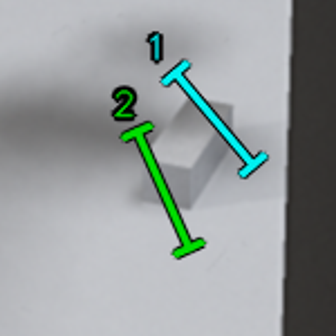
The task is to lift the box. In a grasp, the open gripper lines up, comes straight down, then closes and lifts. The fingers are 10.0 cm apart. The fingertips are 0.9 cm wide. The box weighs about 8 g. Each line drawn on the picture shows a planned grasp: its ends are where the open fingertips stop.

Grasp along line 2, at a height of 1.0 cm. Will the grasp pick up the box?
No.
